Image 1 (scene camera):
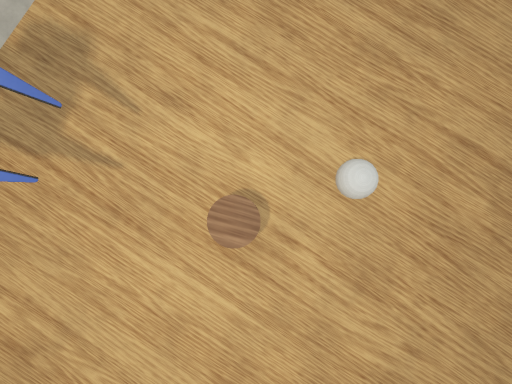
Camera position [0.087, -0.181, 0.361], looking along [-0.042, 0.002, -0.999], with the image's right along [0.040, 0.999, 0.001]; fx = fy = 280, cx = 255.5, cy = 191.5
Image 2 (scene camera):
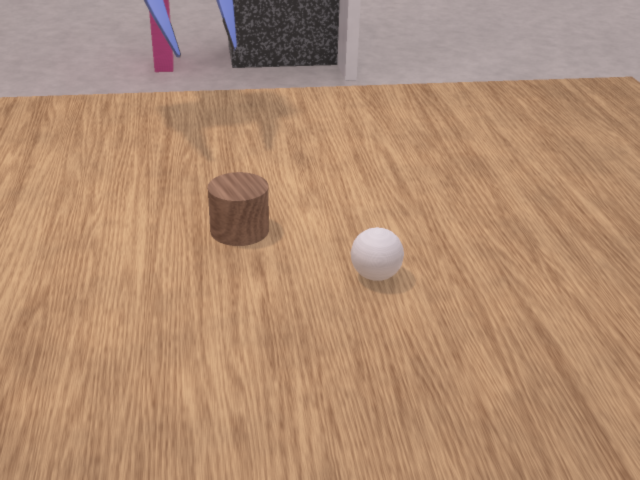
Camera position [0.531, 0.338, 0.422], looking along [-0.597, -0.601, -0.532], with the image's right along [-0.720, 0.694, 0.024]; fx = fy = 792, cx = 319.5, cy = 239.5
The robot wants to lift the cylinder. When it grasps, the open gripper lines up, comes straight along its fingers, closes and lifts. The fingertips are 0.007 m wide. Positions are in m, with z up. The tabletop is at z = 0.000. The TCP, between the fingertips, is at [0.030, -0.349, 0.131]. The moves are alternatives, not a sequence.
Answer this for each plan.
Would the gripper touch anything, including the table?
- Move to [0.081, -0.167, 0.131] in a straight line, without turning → No.
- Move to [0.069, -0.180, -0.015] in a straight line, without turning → Yes.
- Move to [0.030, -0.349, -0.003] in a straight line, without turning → Yes.
